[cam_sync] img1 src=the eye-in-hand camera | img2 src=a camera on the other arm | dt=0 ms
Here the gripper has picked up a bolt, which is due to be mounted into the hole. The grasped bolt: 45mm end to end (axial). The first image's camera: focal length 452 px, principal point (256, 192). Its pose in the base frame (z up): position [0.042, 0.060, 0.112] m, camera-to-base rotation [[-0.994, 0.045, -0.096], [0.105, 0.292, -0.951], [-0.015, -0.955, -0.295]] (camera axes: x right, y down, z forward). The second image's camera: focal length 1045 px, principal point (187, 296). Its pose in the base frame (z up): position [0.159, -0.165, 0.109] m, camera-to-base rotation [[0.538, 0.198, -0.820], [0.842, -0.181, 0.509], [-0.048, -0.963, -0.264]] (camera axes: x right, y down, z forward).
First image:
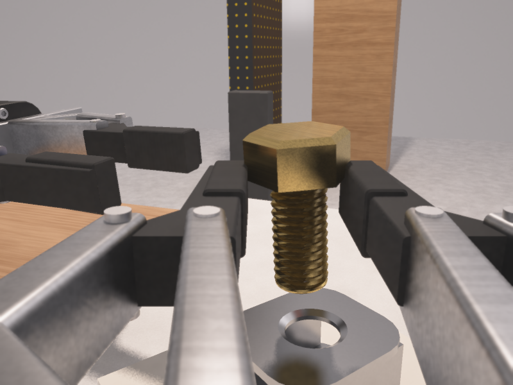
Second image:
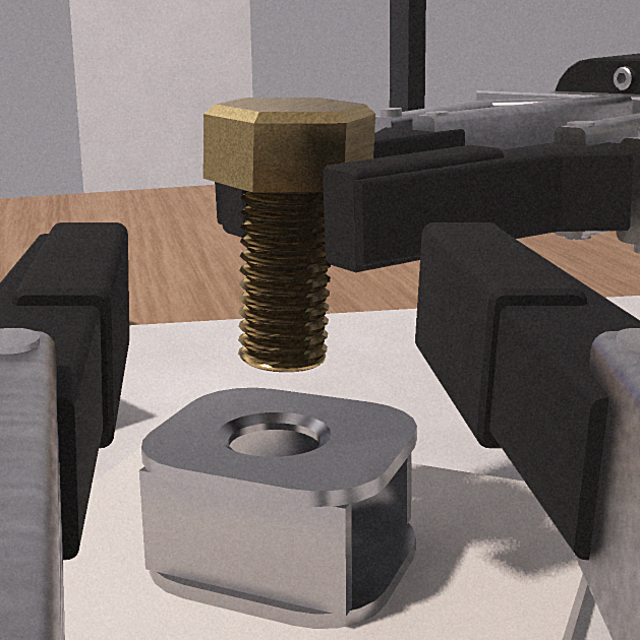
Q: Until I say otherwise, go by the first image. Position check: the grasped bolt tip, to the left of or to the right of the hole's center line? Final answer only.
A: left

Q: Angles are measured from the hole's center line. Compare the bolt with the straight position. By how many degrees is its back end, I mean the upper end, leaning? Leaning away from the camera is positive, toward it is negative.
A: -2°

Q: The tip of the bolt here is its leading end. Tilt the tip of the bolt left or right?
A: Left

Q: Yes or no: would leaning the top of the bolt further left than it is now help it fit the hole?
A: no

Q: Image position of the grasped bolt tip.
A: (301, 280)

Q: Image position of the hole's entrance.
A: (312, 327)

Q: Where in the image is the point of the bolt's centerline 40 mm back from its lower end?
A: (297, 148)

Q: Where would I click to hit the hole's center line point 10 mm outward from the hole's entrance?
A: (313, 298)

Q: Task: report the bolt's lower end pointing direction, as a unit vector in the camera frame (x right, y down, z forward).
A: [0.06, 0.94, 0.33]

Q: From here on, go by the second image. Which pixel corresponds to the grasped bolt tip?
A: (282, 357)

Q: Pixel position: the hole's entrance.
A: (273, 433)

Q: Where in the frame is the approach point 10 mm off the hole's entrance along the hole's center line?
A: (272, 382)

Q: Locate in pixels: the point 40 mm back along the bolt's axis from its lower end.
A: (289, 133)

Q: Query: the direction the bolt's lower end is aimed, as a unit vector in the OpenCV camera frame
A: [0.00, 0.96, 0.29]

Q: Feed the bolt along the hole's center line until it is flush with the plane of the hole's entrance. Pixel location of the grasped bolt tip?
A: (284, 440)

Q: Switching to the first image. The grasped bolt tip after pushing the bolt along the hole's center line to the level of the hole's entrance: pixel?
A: (300, 327)
